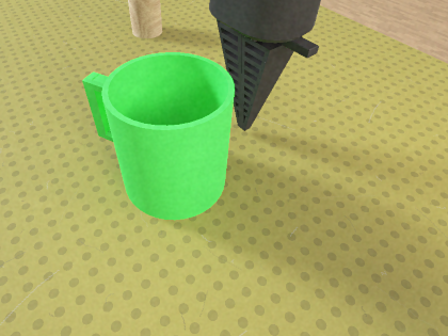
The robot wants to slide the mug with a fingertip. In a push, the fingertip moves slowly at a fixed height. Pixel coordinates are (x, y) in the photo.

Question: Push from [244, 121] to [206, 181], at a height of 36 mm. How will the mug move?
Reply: It slides, and turns clockwise by about 45° (seen from above).
